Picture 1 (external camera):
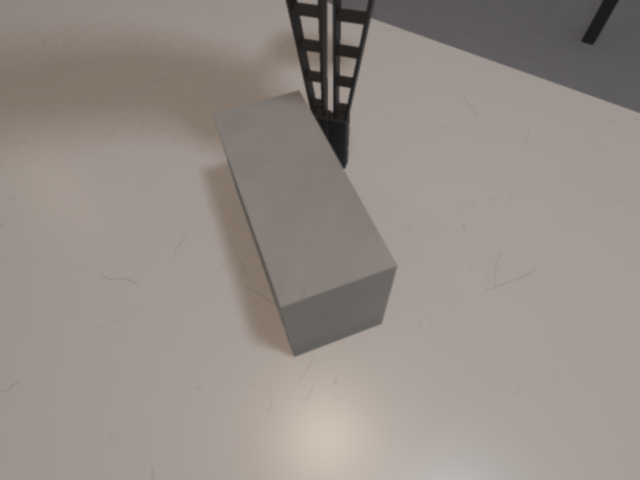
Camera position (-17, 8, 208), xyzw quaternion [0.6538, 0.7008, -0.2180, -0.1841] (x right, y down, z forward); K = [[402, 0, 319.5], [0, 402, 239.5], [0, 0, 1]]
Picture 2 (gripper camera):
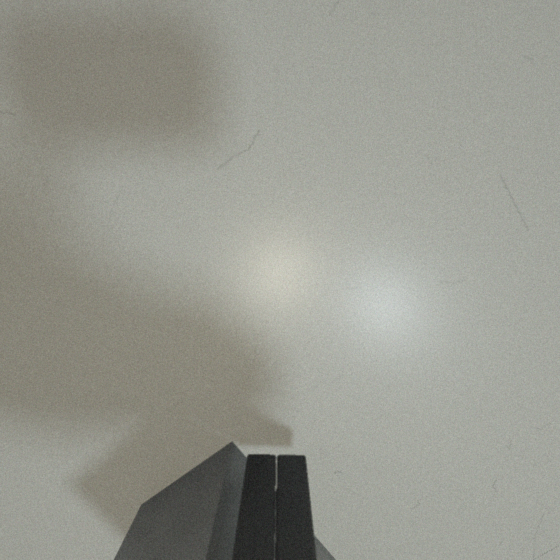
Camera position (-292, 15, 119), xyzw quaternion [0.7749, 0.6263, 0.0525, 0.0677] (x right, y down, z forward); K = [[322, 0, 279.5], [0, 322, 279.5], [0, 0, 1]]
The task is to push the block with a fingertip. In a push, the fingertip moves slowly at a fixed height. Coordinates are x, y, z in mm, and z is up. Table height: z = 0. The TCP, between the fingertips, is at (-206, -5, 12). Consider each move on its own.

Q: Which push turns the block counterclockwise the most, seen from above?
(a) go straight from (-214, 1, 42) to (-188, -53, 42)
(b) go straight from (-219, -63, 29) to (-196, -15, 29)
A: (a)

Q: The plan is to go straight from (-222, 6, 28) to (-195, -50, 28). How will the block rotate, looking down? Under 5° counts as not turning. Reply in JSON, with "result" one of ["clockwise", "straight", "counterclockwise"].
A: {"result": "counterclockwise"}

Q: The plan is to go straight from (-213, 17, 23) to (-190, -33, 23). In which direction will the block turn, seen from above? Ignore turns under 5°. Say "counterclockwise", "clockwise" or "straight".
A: counterclockwise
